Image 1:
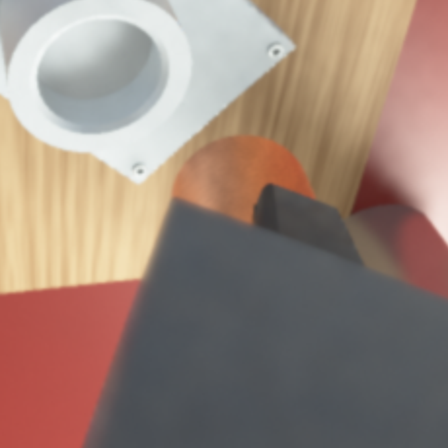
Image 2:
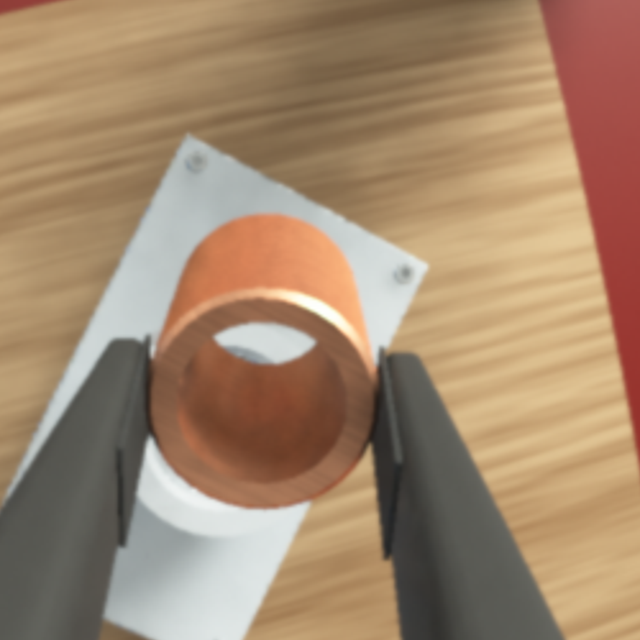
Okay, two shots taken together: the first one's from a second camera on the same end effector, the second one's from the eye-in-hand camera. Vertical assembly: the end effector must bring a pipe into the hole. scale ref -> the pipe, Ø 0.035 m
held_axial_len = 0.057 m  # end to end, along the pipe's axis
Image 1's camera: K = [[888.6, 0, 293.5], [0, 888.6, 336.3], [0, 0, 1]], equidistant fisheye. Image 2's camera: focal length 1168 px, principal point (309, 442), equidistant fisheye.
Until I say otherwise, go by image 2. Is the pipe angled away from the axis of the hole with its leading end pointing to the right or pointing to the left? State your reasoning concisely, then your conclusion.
Leading end at (267, 302)
50 mm back along its center line: (262, 388)
If it were straight, that would be at (330, 299)
The difference has a component of 63.9 px to the left
At about 6.42 px/mm, that's 63.9 / 6.42 = 10.0 mm
Its back end leans asin(10.0 / 50) = 12° that way, so its leading end points to the right
Final answer: Right
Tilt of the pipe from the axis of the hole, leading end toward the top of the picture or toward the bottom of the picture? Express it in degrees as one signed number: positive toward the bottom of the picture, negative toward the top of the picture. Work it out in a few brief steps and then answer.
Leading end at (267, 302)
50 mm back along its center line: (262, 388)
If it were straight, that would be at (330, 299)
The difference has a component of 89.4 px toward the bottom of the picture
At about 6.57 px/mm, that's 89.4 / 6.57 = 13.6 mm
Its back end leans asin(13.6 / 50) = 16° that way, so its leading end points toward the top of the picture
Final answer: -16
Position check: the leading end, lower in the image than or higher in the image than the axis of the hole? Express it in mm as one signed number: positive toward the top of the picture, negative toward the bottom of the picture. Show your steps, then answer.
Leading end at (267, 302), hole at (224, 428)
Gap along the axis ≈ 47.3 mm
Pushed straight in, it lands at (228, 303)
Its miss has a component of 124.8 px toward the top of the picture
Scale that way ≈ 4.28 px/mm
Offset = 124.8 / 4.28 = 29.2 mm
Final answer: 29.2
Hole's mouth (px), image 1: (100, 77)
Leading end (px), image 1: (240, 200)
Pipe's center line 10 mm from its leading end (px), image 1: (244, 217)
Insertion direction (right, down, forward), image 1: [-0.32, -0.74, 0.59]
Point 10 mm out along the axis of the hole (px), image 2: (231, 432)
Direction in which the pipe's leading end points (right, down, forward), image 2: [-0.02, -0.38, 0.93]
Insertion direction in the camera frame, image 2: [-0.23, -0.11, 0.97]
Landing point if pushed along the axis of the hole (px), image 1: (195, 96)
